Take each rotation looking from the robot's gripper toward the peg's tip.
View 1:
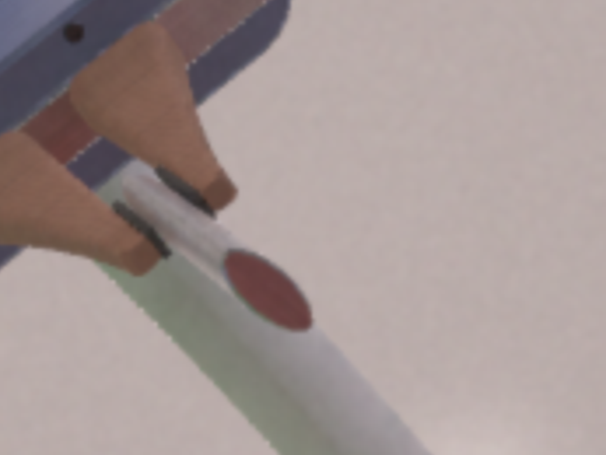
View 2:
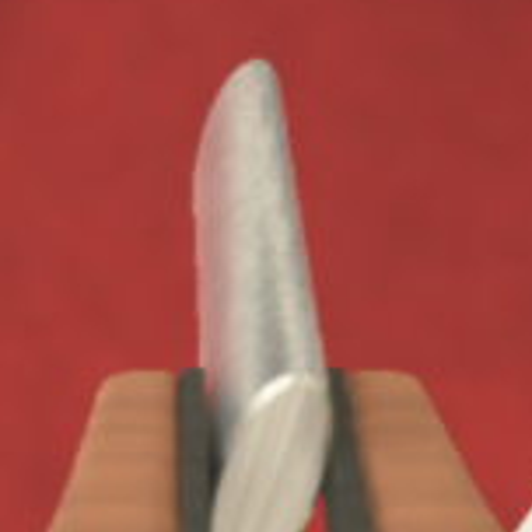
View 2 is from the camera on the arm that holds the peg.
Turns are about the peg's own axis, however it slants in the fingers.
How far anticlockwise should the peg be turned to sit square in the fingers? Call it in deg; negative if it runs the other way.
11
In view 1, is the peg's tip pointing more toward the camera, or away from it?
Toward
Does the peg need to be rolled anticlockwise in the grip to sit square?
Yes
